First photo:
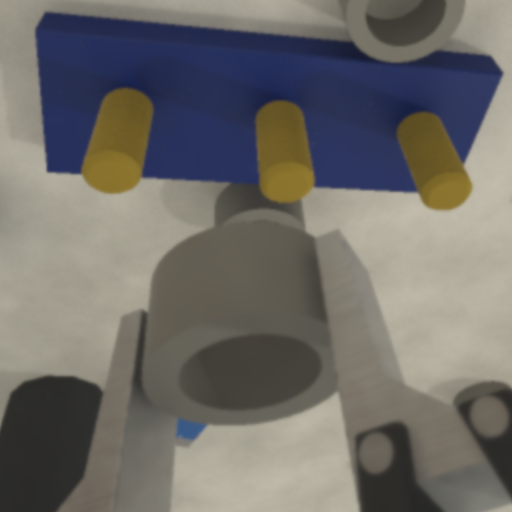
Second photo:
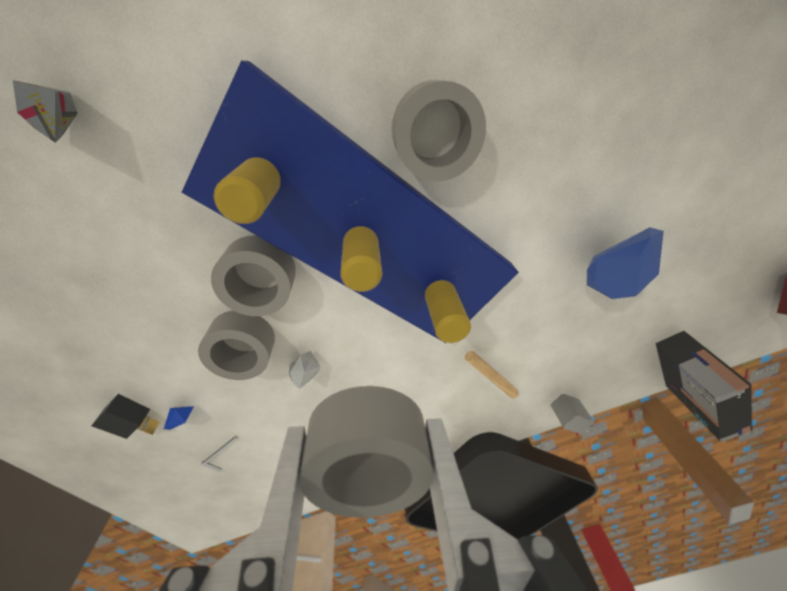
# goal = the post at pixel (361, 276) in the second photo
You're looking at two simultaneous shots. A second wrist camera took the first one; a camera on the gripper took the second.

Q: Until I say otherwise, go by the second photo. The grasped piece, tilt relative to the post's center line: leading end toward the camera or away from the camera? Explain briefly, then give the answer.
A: If it were straight, the grasped piece would be seen about 53° from end-on
It's seen about 51° from end-on
Its back end leans 53 - 51 = 2° toward the camera, so its leading end points away from the camera
So: Away

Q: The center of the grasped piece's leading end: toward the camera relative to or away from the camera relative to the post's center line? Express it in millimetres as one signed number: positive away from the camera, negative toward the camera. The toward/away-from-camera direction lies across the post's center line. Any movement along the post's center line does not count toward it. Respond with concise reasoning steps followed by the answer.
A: The second photo: leading end at (366, 426), post at (361, 276)
The first photo: leading end at (245, 282), post at (287, 187)
Let g be the gap along the axis, d the offset away from the second photo's camera, and s the offset to the right in the second photo
s ≈ 0.6 mm
In the second photo it looks 50.1 mm out along the axis: 0.49 g + 0.87 d = 50.1
In the first photo it looks 18.0 mm out along the axis: 0.71 g - 0.65 d + 0.26 s = 18.0
Solving: g = 51.4 mm, d = 28.7 mm
So: +28.7
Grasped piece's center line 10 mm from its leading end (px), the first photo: (248, 328)
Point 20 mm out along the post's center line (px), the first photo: (293, 239)
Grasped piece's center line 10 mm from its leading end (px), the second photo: (367, 453)
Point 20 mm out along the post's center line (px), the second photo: (362, 303)
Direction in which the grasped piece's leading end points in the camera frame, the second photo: [-0.07, -0.51, 0.86]
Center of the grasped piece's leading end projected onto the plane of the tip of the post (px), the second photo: (364, 330)
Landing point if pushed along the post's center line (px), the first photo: (240, 126)
